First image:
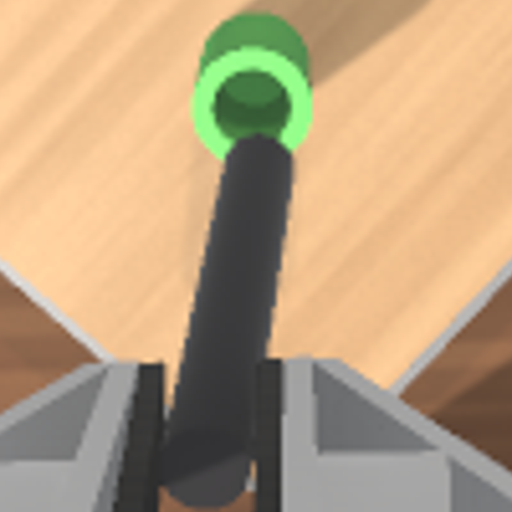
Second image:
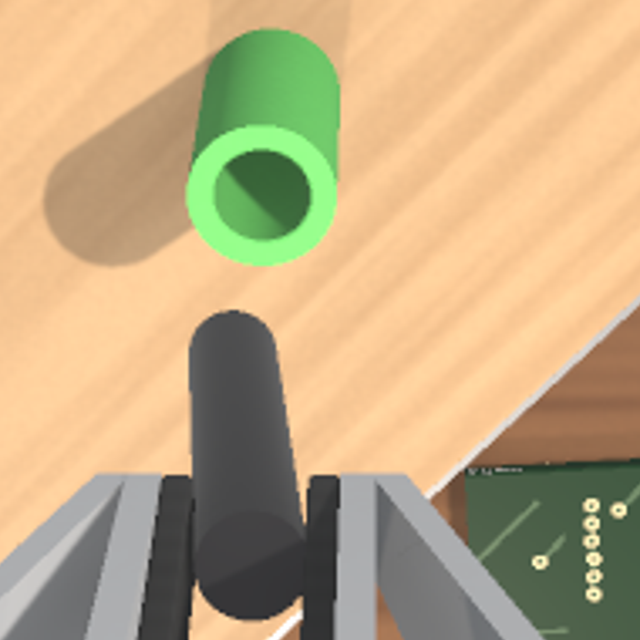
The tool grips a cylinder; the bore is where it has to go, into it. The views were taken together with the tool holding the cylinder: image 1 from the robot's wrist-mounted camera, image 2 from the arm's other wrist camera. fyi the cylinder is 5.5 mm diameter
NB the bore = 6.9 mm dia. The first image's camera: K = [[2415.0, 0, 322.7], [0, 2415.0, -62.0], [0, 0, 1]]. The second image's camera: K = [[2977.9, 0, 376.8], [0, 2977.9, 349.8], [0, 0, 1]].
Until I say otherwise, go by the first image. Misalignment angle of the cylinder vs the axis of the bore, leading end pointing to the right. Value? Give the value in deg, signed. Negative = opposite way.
4
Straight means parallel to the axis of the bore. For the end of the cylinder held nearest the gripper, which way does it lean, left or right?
left
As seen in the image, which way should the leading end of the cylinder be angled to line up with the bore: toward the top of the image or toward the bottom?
bottom
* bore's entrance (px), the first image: (252, 108)
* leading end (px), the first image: (259, 167)
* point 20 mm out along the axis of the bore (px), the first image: (248, 156)
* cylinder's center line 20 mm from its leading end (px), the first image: (238, 282)
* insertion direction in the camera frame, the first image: [-0.02, -0.12, 0.99]
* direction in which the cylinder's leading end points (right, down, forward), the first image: [0.05, -0.31, 0.95]
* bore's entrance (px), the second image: (261, 196)
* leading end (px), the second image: (232, 353)
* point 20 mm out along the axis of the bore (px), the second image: (250, 308)
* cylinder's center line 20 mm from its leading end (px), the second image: (240, 434)
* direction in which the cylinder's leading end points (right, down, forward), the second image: [-0.07, -0.22, 0.97]
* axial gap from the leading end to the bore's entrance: 26.1 mm
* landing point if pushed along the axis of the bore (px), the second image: (248, 201)
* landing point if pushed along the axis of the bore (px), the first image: (262, 103)
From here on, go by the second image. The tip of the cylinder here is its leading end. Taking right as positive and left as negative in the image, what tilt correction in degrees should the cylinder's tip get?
3°
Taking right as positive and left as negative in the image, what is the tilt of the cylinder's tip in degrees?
-3°
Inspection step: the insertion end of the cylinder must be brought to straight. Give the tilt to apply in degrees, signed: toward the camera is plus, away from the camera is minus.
11°
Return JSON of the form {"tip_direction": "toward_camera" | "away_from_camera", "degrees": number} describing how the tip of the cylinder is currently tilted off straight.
{"tip_direction": "away_from_camera", "degrees": 11}
